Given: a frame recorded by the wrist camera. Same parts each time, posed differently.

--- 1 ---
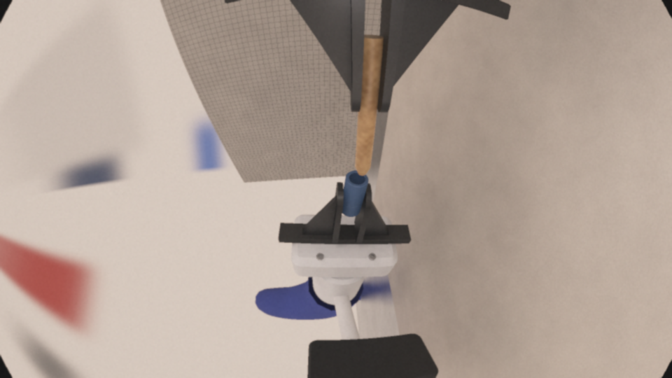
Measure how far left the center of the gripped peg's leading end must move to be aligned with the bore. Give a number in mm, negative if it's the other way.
1.7
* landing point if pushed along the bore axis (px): (360, 178)
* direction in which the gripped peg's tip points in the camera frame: [0.01, 0.66, 0.75]

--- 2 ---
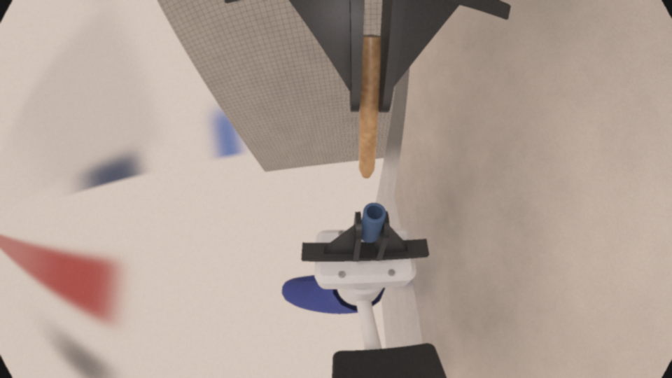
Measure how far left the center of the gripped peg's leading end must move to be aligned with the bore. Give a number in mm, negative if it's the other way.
-7.3
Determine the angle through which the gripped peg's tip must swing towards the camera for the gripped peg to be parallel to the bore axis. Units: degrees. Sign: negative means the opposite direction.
-8.1
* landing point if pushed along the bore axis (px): (364, 192)
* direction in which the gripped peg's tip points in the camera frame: [0.05, 0.71, 0.71]

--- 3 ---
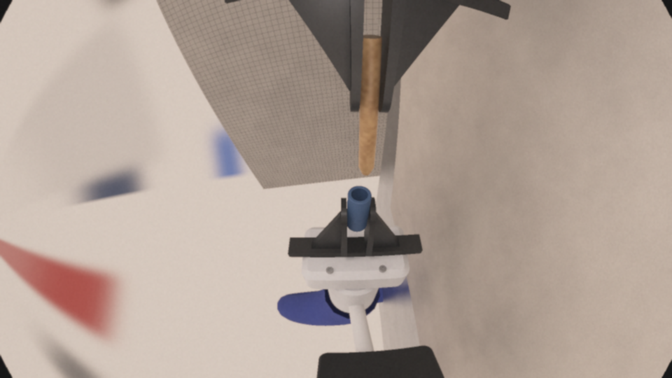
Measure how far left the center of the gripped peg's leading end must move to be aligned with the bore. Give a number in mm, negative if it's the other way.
1.9
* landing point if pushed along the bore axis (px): (364, 181)
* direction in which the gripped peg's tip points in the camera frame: [0.05, 0.66, 0.75]

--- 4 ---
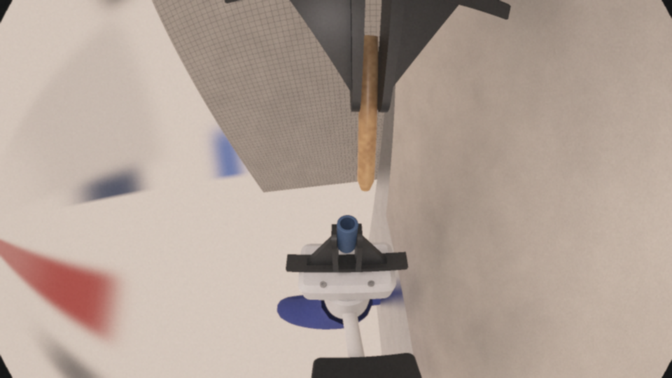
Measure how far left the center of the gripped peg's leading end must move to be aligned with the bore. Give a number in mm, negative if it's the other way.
7.1
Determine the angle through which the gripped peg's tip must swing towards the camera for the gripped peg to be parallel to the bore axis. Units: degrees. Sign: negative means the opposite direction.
-20.6
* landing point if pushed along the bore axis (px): (360, 225)
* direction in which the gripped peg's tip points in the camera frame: [0.02, 0.89, 0.46]

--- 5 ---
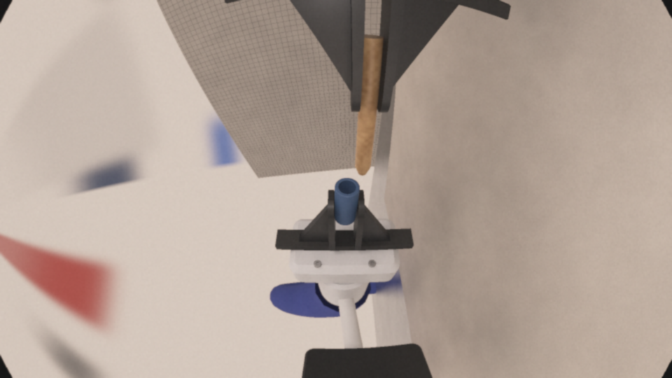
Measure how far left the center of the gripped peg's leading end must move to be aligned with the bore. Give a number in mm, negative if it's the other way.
6.2
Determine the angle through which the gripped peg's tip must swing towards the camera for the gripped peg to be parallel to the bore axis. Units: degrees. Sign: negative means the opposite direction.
-2.4
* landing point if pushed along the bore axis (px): (362, 172)
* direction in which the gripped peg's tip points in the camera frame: [0.01, 0.66, 0.75]

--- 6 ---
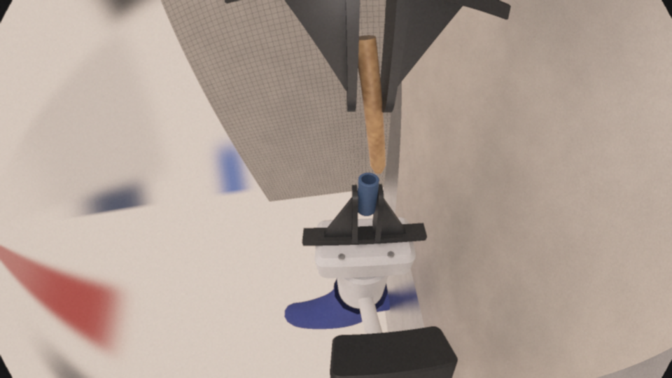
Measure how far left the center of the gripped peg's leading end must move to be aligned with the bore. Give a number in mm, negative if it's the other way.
4.5
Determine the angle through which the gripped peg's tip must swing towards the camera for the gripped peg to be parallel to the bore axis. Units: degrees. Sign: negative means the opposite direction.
6.1
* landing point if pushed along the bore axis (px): (376, 189)
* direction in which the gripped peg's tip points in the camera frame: [0.18, 0.64, 0.75]

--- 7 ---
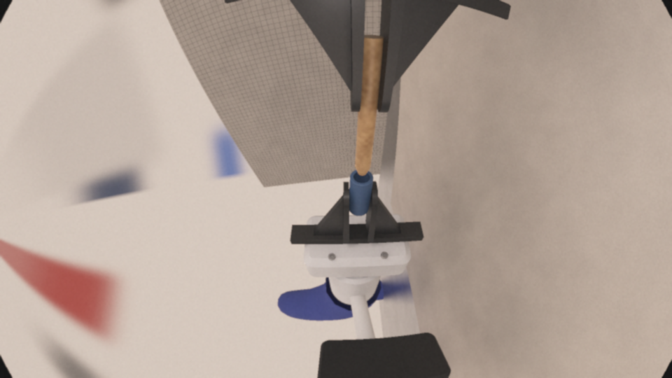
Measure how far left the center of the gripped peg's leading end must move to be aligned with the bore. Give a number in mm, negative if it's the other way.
0.0
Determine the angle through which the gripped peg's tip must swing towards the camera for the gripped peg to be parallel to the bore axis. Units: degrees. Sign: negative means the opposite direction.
0.0
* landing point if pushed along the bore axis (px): (361, 176)
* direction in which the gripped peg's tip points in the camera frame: [0.01, 0.66, 0.75]

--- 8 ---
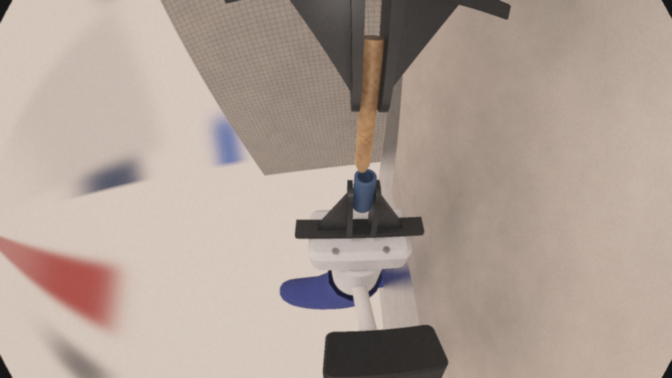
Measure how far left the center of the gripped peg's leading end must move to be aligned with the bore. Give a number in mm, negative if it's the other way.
-2.3
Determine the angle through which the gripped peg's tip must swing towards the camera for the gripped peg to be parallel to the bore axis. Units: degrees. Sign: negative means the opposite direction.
0.0
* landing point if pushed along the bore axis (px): (361, 175)
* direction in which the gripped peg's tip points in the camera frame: [0.01, 0.62, 0.79]
